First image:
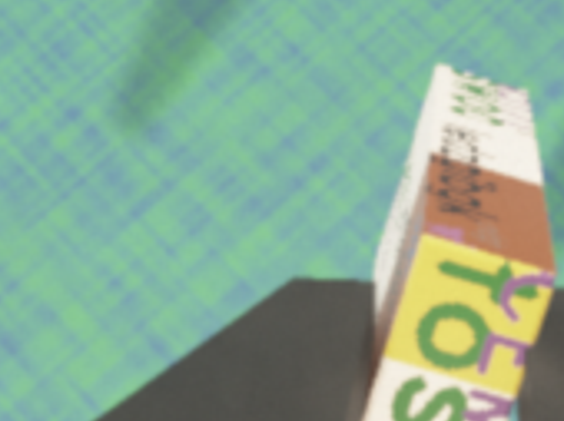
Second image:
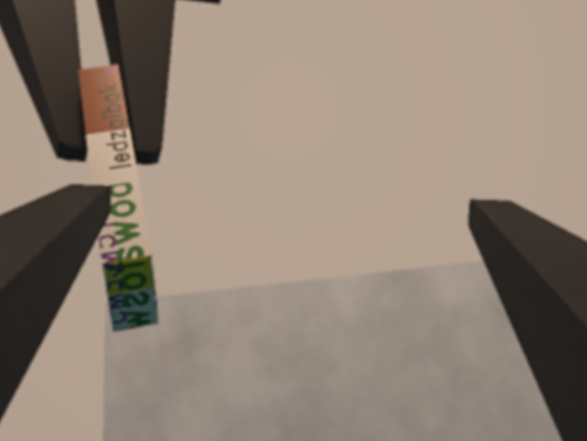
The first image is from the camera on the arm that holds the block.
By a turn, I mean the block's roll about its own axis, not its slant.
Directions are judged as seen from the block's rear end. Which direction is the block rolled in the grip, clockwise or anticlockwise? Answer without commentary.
Clockwise
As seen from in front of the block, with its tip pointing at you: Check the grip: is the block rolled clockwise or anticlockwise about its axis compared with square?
Anticlockwise
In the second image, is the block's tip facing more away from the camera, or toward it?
Toward
